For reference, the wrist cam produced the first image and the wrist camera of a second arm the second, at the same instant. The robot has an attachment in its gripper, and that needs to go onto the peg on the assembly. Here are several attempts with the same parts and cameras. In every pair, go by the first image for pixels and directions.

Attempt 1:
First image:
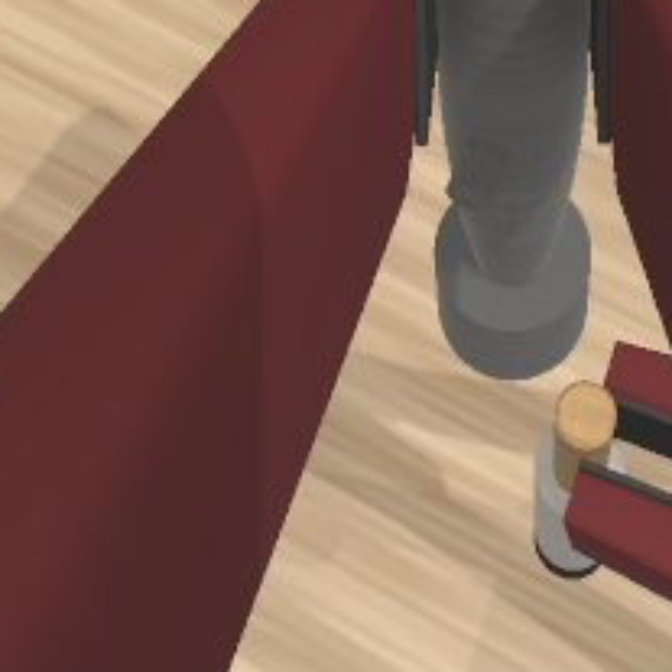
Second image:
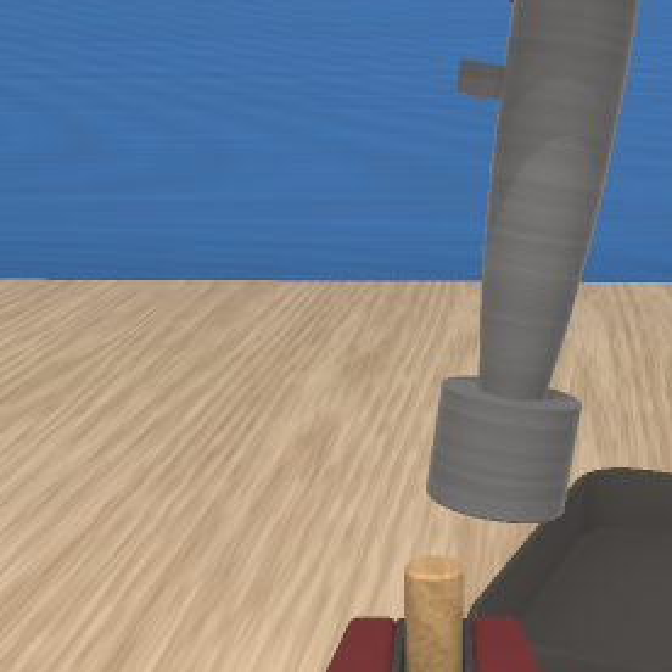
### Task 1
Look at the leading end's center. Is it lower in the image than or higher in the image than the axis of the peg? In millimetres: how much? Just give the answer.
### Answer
higher, 9.5 mm

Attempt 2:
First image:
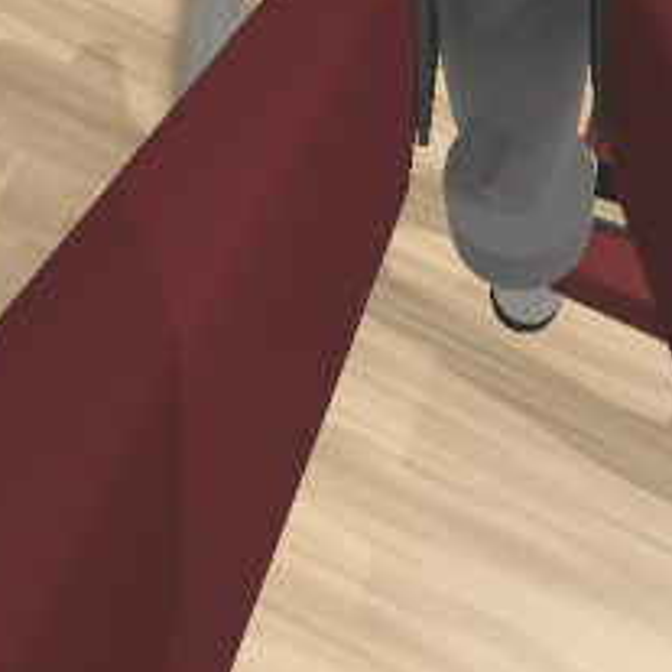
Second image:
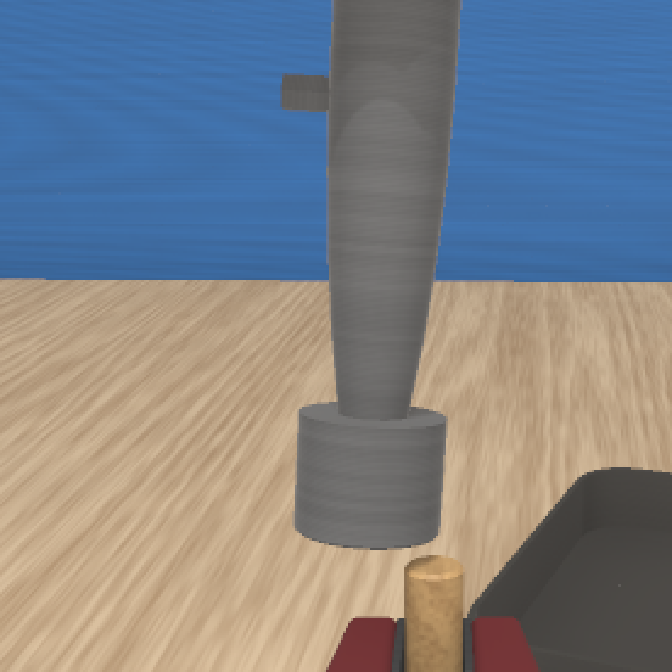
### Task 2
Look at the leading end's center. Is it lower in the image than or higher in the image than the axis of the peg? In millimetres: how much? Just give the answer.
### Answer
lower, 5.6 mm
